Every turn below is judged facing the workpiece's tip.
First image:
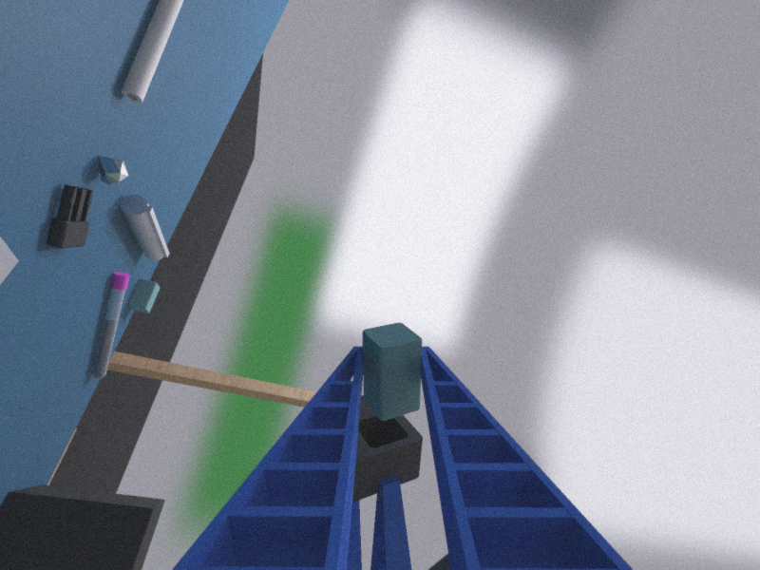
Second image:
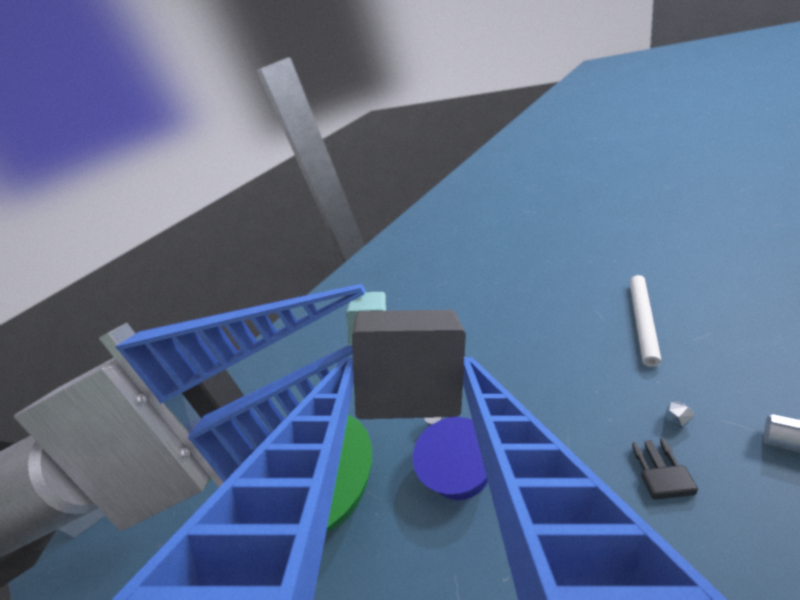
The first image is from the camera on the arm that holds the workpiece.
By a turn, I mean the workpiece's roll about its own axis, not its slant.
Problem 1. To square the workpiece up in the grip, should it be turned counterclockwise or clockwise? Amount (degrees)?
counterclockwise, 25.8°

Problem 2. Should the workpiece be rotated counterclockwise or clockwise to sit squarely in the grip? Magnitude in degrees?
counterclockwise, 25.8°
